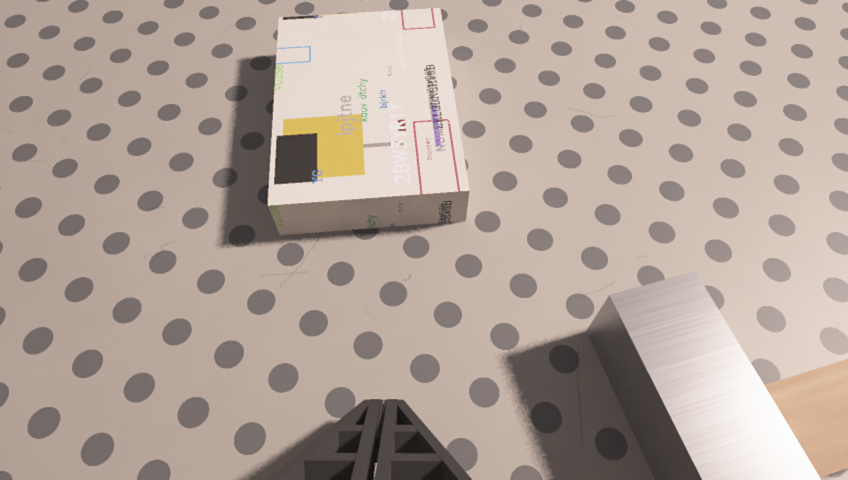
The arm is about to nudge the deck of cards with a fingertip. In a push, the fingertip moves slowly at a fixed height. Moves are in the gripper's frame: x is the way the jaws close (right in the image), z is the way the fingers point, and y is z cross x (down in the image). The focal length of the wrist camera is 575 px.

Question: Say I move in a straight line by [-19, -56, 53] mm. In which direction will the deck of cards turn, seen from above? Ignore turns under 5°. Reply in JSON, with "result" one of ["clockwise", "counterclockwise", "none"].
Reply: {"result": "clockwise"}
